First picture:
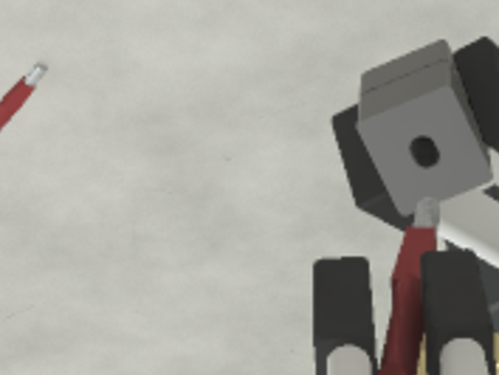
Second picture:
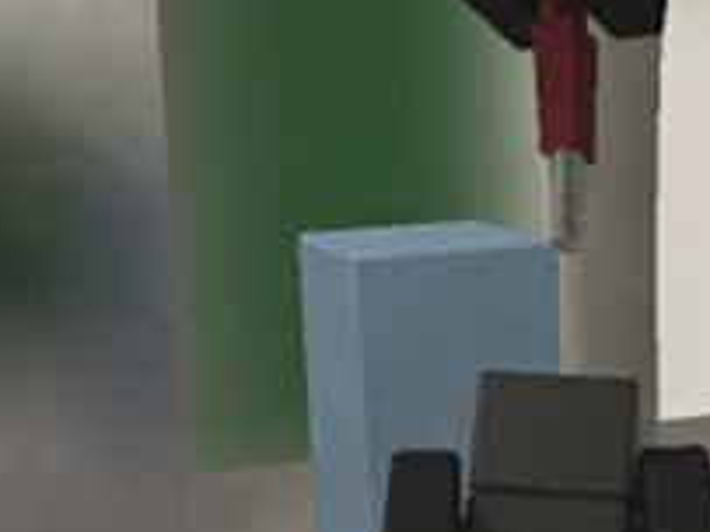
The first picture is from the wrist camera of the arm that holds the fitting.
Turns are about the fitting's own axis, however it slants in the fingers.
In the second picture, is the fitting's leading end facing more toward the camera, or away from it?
toward

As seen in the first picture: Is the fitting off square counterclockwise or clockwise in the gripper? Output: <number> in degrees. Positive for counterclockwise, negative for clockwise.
0
